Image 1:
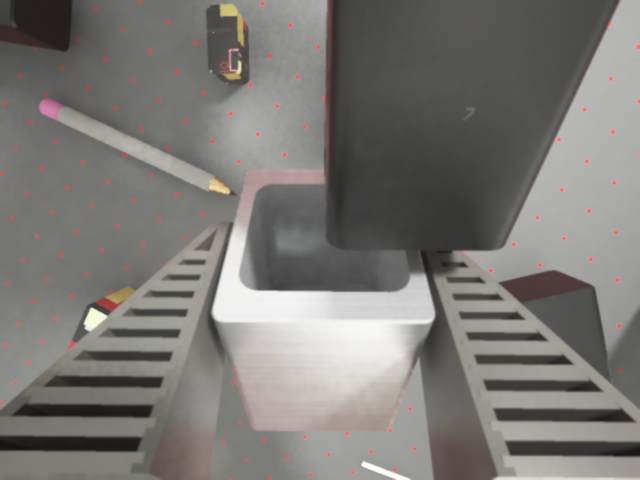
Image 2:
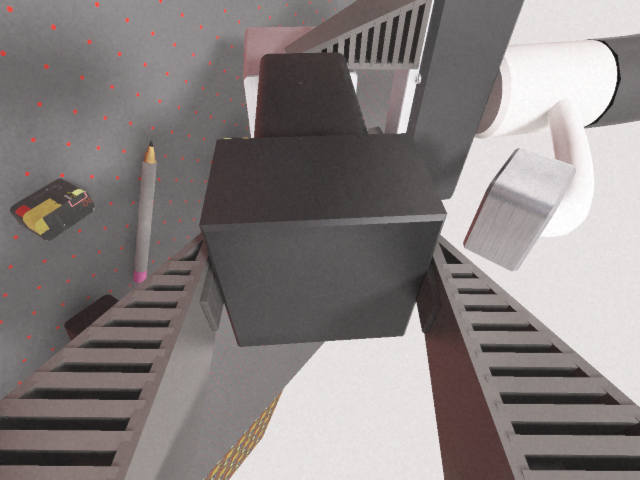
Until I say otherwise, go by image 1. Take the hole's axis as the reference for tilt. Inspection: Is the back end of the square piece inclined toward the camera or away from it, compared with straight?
The back end is inclined 3° away from the camera.
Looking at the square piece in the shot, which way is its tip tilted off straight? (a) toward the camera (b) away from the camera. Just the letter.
a
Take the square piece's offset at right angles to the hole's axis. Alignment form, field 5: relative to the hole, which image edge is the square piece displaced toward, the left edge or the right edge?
Right edge
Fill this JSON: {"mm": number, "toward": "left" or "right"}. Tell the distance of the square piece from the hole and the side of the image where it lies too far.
{"mm": 18.3, "toward": "right"}
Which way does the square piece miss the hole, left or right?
right
